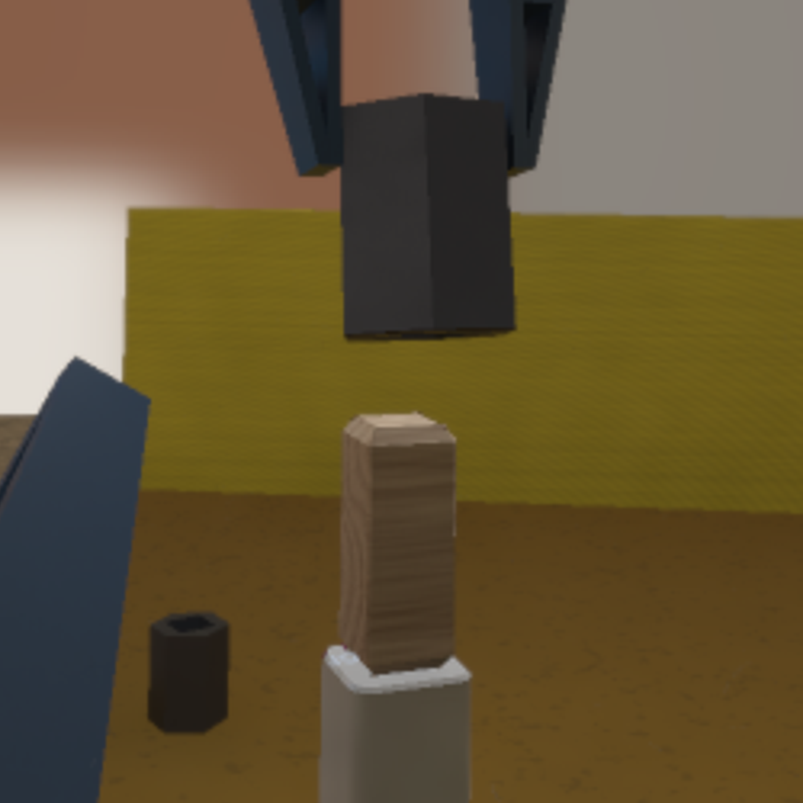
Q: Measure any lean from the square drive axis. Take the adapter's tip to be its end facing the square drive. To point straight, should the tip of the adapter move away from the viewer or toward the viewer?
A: away

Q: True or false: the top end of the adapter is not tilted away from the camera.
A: False

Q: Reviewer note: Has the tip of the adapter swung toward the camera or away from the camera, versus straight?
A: The tip has swung 9.7° toward the camera.

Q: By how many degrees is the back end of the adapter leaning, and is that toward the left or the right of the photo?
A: 2.9°, toward the left.

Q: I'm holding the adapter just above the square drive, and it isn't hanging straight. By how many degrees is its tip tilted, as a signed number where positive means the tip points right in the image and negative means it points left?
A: 2.9°

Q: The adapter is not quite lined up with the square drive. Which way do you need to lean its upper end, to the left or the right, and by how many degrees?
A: To the right, 2.9°

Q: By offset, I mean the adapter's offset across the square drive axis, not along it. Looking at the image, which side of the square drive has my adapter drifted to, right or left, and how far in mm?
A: Right, 3.9 mm
